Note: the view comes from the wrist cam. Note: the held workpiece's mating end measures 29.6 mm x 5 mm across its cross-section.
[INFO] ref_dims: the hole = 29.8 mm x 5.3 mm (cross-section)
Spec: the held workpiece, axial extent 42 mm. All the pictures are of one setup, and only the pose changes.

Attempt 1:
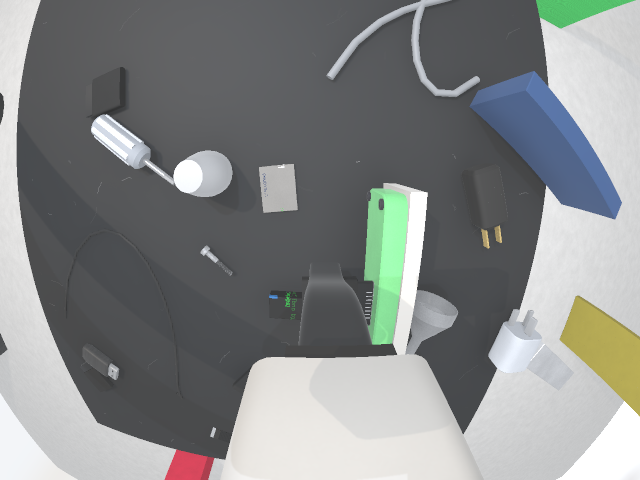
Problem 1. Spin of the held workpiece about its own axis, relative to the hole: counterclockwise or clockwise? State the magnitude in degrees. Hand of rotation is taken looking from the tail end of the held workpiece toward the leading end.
Counterclockwise, 0.7°

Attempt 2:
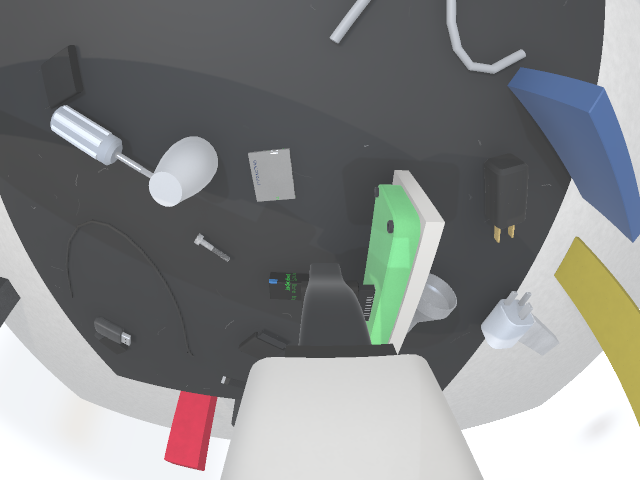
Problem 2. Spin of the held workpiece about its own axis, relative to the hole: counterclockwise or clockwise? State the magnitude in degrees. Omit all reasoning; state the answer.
0.0°

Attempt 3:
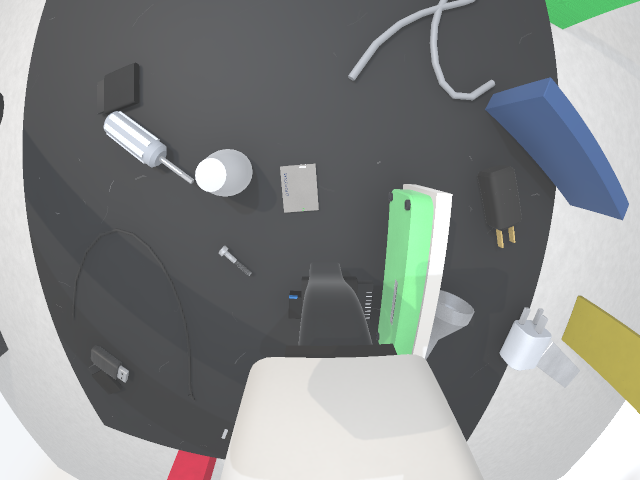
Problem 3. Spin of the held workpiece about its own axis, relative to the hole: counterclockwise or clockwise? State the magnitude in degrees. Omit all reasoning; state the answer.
0.0°

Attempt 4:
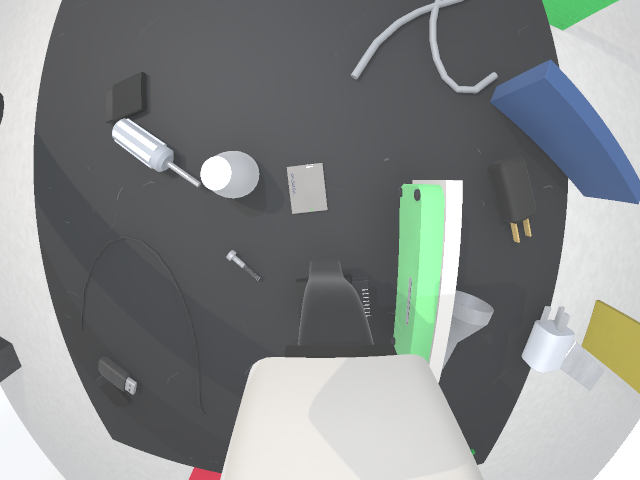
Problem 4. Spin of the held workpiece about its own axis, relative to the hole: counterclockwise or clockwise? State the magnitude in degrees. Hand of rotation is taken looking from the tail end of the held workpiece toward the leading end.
Clockwise, 4.1°

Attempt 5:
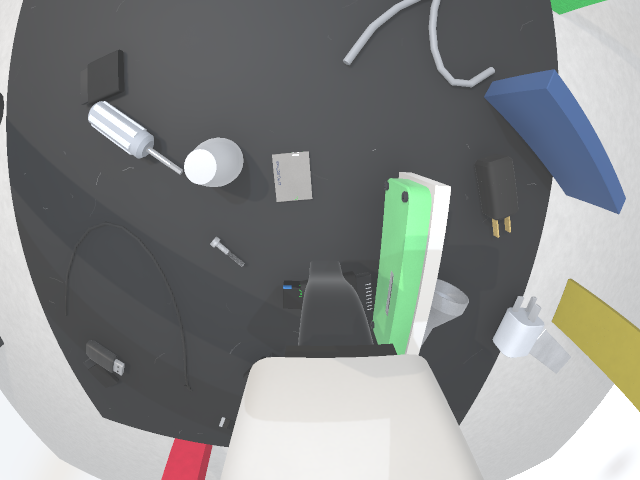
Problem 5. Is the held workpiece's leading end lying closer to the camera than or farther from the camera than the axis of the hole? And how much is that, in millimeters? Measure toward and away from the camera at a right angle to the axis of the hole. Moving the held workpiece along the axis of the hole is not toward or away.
Farther, 3.5 mm
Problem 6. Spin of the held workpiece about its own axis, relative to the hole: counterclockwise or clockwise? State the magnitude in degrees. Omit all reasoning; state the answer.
Counterclockwise, 3.8°
